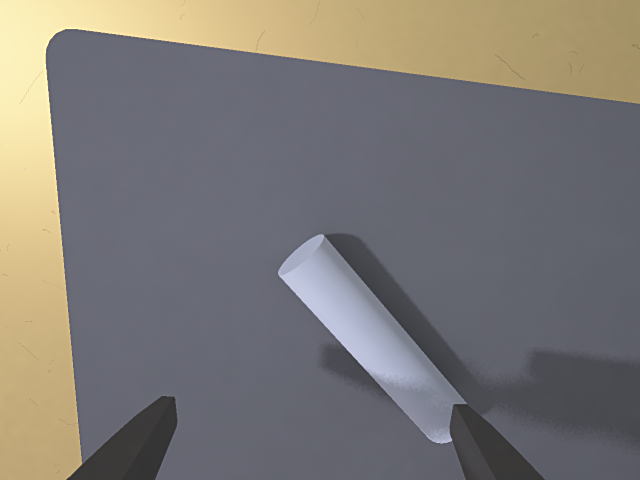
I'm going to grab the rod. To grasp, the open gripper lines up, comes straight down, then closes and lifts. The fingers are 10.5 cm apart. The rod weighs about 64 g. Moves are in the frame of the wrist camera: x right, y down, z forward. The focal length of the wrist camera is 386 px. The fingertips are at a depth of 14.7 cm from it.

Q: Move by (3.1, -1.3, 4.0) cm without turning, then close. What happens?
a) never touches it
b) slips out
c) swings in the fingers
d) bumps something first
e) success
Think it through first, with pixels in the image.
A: Open fingertips: (270, 347) and (487, 352)
Their height above the table: 1.9 cm
Way in: clear.
The fingers overlap it by 0.9 cm from their tips.
They meet a corner or a slope.
That's too steep for friction to hold.
Answer: b

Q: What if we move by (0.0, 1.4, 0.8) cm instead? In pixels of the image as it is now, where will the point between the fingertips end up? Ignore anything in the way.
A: (314, 438)
